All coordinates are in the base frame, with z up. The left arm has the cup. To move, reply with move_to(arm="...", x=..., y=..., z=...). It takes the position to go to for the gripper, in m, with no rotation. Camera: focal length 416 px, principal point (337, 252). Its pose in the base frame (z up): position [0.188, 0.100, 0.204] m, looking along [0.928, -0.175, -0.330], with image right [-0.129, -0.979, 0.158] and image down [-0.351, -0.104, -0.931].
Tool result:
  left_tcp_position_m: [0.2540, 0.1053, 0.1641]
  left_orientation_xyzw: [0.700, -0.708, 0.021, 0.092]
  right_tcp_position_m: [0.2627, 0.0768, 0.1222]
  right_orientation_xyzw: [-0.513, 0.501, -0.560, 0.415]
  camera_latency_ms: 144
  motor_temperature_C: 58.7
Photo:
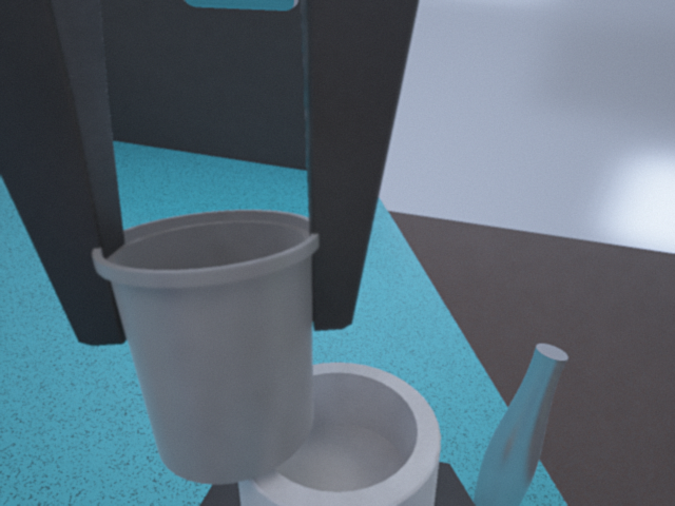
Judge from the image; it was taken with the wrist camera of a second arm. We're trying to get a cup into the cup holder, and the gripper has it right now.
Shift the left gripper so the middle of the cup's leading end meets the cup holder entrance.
move_to(arm="left", x=0.2529, y=0.0860, z=0.1656)
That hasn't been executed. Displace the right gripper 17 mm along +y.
move_to(arm="right", x=0.2627, y=0.0938, z=0.1222)
